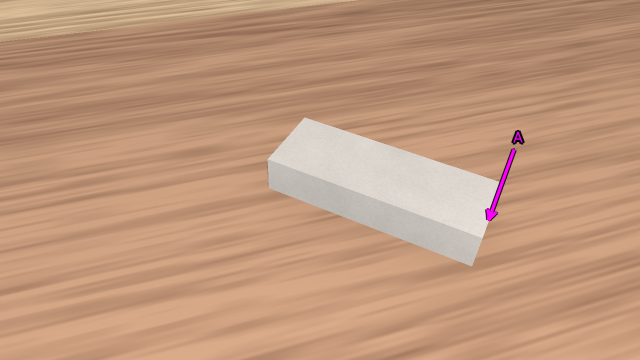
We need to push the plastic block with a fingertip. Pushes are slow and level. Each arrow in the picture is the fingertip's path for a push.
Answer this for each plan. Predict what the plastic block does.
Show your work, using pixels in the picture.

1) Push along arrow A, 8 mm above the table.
Center of mass: (381, 185)
Path: (513, 150) to (488, 219)
Looking along the push, its line passes 39 mm left of the center of mass.
Pushing on the left turns it clockwise.
Answer: It slides, and turns clockwise by about 25° (seen from above).
